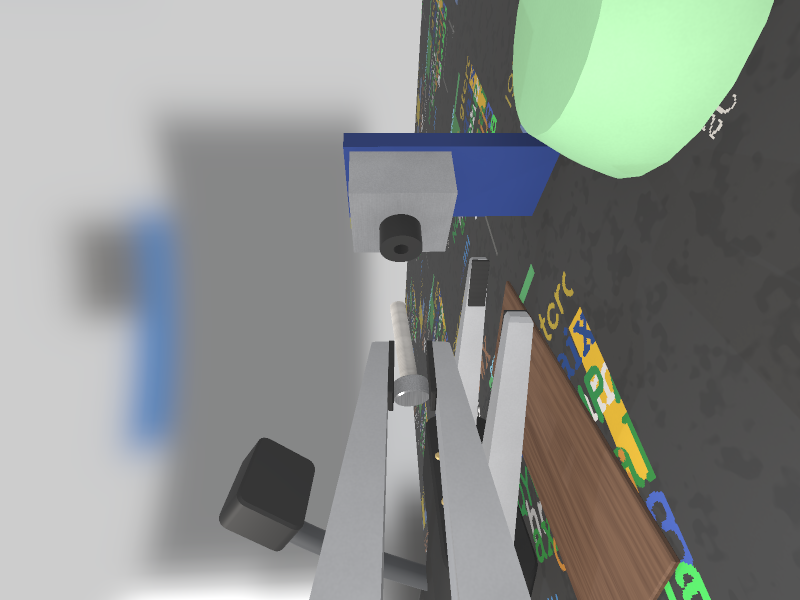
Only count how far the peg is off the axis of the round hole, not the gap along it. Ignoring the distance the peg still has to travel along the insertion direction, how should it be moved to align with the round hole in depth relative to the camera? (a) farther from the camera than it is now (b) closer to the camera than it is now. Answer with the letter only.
a
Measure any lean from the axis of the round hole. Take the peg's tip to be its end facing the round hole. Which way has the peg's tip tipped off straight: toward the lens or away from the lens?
Away from the lens, by 7°.
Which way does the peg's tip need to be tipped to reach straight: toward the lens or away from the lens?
Toward the lens, by 7°.
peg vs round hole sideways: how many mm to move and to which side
2.9 mm, right
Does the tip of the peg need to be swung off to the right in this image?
Yes.
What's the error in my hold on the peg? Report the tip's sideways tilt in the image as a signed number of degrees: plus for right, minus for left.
-5°
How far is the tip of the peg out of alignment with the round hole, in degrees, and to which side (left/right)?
5 degrees, left
